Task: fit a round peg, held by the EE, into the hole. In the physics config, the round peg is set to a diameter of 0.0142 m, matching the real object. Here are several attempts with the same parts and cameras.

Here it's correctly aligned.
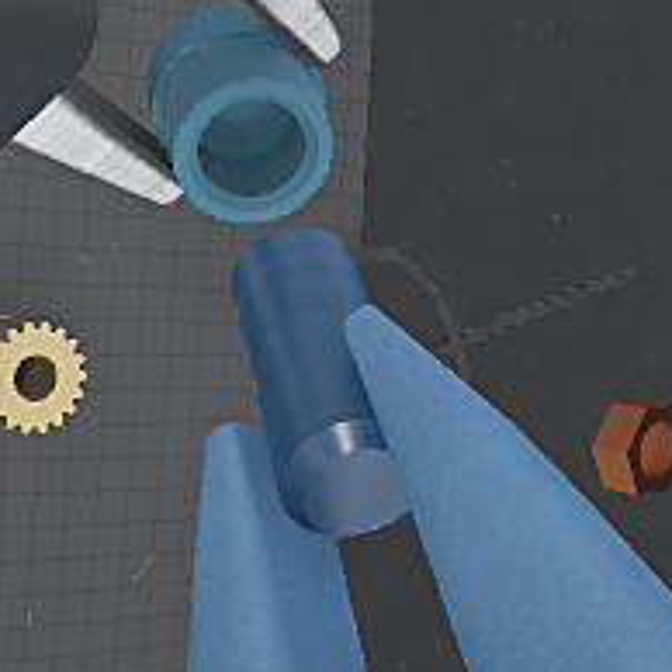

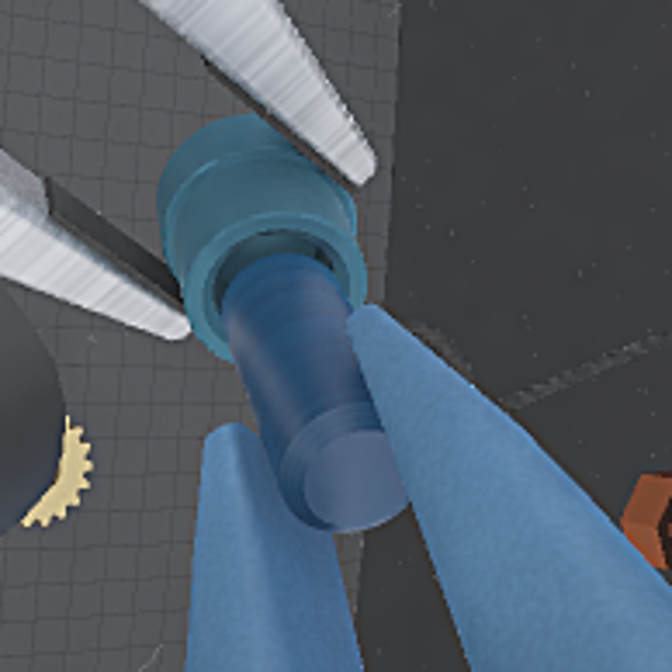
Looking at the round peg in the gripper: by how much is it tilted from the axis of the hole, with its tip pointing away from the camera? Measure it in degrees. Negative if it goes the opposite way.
6
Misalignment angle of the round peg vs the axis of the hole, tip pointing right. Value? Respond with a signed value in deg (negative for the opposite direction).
-4
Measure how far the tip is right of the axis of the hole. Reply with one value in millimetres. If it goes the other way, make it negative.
0.0
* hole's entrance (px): [276, 294]

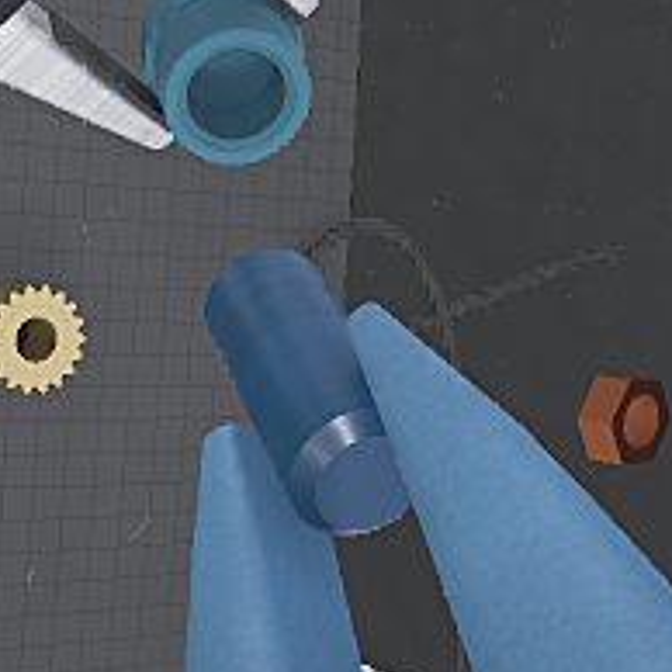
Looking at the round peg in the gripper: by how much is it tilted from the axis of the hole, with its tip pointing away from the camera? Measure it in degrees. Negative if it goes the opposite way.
4
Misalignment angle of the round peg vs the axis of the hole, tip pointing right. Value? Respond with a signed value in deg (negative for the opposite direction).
-8
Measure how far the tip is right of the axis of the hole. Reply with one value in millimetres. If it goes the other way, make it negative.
-4.2
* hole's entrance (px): [237, 99]

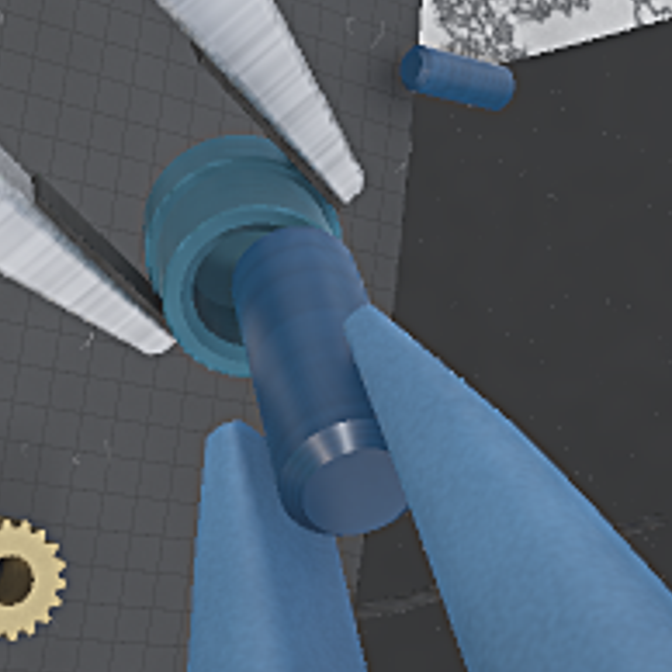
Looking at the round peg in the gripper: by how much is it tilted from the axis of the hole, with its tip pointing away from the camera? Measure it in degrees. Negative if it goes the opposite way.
-11
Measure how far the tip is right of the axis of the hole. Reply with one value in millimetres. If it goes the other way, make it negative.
4.5
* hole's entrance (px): [256, 294]

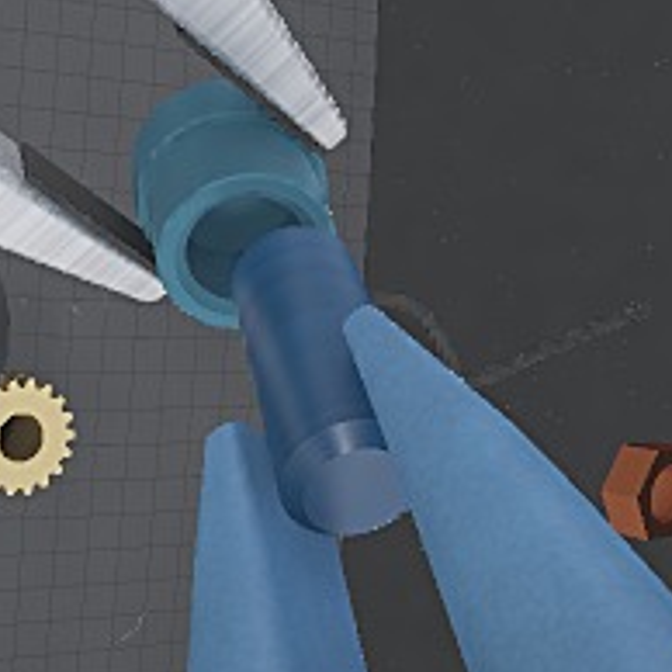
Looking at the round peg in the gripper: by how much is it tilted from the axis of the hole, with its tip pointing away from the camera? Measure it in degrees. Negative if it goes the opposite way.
0
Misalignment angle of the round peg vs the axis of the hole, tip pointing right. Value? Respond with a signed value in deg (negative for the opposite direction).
0
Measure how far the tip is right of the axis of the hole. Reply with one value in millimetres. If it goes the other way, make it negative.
4.3
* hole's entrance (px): [247, 255]

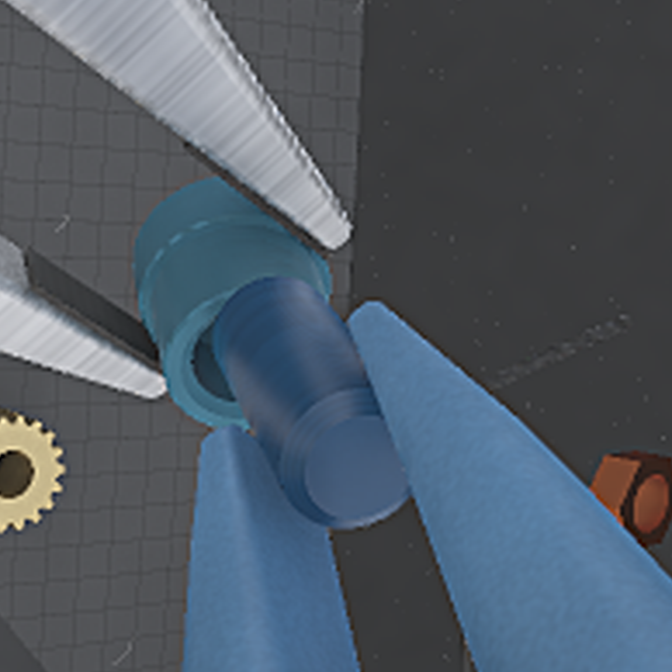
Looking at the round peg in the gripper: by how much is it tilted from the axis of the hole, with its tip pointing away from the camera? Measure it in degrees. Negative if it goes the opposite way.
15
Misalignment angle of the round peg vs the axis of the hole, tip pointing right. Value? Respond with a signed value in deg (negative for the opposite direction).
-6
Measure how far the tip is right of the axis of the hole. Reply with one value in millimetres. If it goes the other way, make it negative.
2.9
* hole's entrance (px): [253, 362]

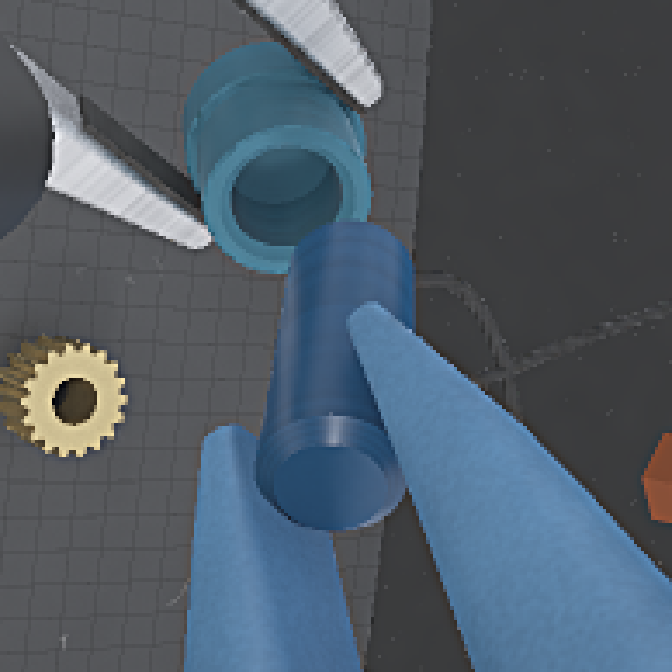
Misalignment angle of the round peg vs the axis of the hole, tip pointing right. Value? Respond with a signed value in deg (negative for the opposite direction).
11
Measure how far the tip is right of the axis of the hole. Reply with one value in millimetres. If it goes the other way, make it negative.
5.5
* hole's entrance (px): [288, 203]
